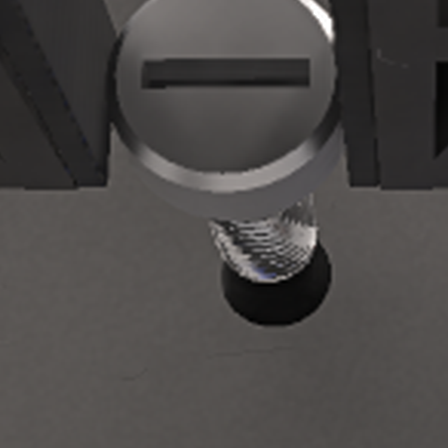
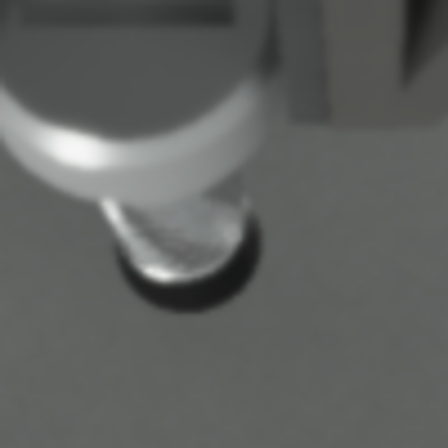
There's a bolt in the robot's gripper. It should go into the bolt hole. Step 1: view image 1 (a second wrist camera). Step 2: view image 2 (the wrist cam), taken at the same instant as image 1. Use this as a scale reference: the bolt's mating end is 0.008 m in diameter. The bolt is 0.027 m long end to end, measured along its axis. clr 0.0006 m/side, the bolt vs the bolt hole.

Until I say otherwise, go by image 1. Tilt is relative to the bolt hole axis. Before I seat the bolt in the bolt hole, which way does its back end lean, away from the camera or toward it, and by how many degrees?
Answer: Toward the camera, by 3 degrees.

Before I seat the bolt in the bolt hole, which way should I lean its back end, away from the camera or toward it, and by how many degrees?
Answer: Away from the camera, by 3 degrees.
